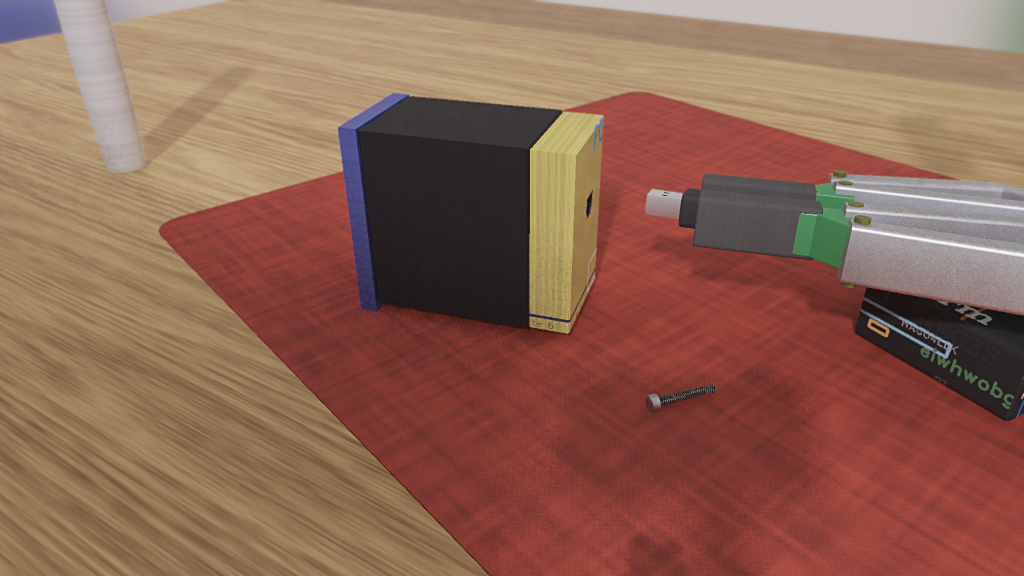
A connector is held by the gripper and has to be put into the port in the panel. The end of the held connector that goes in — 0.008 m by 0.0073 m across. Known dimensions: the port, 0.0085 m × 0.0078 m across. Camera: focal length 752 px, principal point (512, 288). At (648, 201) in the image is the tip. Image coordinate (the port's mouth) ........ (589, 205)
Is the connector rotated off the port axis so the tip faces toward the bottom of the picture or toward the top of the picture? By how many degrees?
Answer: 1° up
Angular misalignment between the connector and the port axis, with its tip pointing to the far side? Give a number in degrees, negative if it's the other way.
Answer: 3
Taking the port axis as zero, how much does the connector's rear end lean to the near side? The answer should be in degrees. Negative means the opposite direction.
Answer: 3
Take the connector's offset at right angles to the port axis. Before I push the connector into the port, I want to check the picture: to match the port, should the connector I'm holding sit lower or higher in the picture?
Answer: lower
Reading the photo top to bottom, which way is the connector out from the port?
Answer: Toward the top
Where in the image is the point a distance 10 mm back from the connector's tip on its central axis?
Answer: (676, 206)
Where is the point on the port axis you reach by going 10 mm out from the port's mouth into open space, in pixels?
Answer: (616, 208)
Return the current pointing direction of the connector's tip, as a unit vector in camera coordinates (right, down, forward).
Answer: [-0.93, -0.18, 0.32]
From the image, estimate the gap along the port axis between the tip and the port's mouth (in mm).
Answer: 20.9
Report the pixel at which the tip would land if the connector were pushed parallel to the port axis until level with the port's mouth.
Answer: (589, 194)
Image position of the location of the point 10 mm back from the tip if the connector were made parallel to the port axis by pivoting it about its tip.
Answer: (676, 205)
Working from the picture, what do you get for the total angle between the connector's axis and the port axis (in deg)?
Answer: 3
